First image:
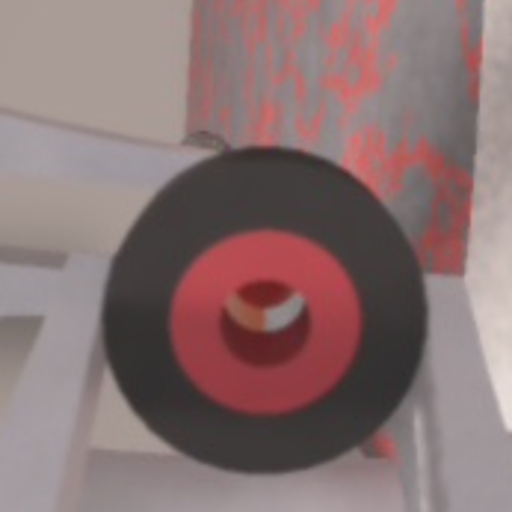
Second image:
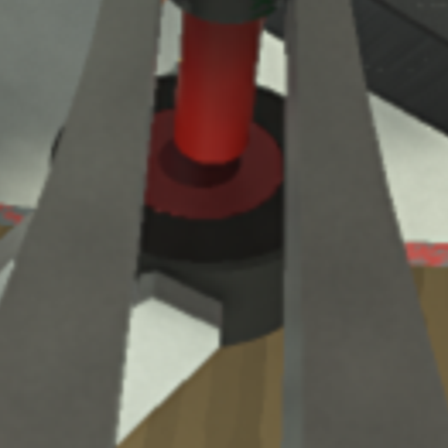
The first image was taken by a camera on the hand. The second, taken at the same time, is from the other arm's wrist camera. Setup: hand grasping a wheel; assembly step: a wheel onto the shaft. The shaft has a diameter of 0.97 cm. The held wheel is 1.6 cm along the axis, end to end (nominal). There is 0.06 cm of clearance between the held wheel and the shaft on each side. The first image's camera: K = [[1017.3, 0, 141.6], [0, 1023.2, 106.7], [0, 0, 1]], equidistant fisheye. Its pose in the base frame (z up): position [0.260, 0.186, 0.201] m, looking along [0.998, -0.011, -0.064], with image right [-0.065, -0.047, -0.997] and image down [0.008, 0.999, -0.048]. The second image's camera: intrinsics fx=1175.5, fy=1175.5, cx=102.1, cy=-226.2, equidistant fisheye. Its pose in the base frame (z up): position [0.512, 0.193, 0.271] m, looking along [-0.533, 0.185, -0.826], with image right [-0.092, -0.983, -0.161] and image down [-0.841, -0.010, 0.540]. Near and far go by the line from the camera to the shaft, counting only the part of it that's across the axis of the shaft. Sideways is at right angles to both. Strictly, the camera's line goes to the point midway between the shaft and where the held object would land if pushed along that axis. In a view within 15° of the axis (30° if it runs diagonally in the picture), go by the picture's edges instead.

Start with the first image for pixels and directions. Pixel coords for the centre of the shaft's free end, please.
[267, 278]
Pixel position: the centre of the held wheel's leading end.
[264, 291]
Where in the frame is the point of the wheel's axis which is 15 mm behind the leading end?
[265, 323]
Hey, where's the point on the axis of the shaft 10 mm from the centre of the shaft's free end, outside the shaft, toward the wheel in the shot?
[278, 297]
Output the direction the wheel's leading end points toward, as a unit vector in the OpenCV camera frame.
[0.11, -0.07, 0.99]
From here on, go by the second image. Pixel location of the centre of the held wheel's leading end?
[199, 159]
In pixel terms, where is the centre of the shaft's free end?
[210, 144]
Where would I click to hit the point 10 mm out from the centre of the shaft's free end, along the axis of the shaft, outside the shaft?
[205, 192]
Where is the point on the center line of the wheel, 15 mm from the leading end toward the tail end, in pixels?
[191, 238]
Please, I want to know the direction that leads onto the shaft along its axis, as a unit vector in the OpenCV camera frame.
[0.00, -0.86, -0.51]
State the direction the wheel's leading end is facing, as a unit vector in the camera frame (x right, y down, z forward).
[0.02, -0.92, -0.40]
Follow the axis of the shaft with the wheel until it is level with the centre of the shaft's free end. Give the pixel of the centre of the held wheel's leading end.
[200, 147]
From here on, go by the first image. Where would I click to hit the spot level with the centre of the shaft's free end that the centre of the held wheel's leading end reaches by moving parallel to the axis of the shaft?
[261, 286]
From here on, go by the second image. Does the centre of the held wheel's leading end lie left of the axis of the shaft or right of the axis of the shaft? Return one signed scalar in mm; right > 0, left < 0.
-1
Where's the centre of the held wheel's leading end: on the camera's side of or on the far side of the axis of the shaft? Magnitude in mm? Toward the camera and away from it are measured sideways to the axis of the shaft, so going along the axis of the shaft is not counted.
camera's side, 1 mm
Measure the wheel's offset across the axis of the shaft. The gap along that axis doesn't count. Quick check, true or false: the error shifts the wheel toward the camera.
True
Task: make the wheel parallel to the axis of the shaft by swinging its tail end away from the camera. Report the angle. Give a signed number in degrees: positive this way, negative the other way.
+7.2
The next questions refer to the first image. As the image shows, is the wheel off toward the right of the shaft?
No
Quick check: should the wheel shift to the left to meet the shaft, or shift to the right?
It should shift to the right.
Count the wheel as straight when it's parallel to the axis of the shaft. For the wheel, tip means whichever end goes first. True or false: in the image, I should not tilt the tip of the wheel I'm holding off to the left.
False
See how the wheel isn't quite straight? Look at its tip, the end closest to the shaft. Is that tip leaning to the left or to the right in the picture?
Right
